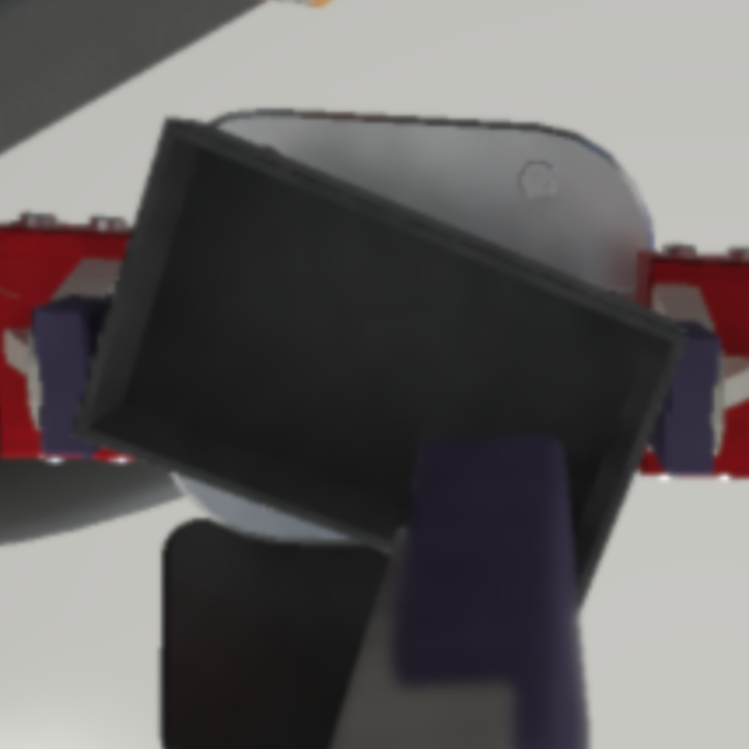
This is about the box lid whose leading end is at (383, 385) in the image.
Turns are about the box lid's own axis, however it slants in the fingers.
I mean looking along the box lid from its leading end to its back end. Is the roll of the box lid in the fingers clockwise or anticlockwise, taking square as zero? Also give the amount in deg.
20° clockwise

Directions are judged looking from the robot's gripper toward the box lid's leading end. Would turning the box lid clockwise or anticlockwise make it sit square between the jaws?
Clockwise

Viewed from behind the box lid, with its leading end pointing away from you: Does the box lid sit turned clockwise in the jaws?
No

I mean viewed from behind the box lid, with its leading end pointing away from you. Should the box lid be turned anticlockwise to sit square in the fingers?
No

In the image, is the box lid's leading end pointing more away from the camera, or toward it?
Toward
